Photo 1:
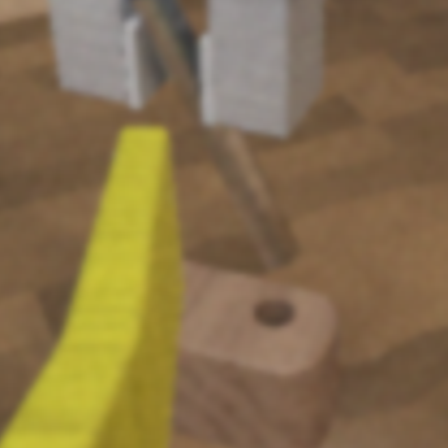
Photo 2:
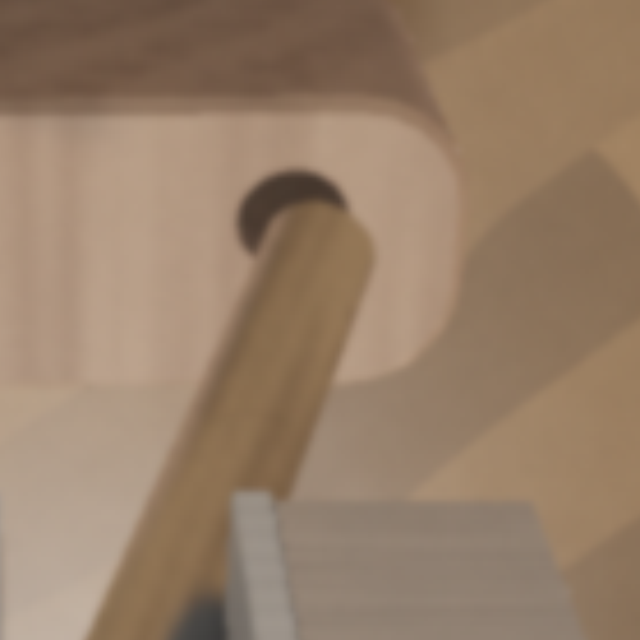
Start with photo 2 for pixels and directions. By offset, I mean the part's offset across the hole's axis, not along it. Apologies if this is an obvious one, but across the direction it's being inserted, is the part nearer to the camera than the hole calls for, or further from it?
nearer
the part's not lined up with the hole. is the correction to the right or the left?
to the left
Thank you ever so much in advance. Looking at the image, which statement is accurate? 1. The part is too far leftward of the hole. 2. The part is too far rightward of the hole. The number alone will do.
2
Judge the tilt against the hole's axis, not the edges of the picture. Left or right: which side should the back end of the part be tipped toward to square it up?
Right
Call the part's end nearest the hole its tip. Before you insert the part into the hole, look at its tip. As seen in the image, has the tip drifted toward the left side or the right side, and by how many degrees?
The right side, 21 degrees
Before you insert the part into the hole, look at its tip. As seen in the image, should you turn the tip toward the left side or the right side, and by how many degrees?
The left side, 21 degrees
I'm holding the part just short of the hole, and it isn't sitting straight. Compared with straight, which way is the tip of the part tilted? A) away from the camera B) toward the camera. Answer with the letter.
B
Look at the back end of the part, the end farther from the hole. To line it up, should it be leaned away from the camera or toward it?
Toward it
